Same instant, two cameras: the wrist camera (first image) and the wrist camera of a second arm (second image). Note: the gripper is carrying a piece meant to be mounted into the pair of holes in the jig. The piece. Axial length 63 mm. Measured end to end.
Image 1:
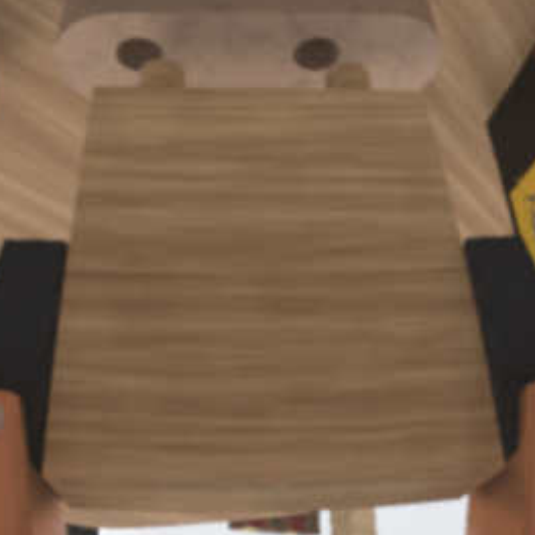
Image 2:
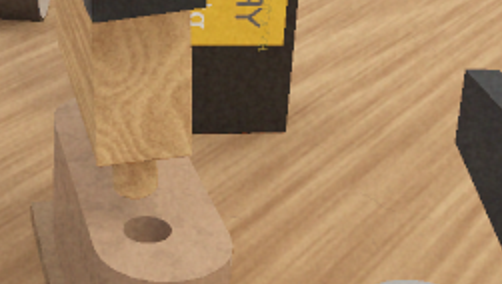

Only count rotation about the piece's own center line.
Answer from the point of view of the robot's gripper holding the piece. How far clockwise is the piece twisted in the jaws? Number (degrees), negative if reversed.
+1
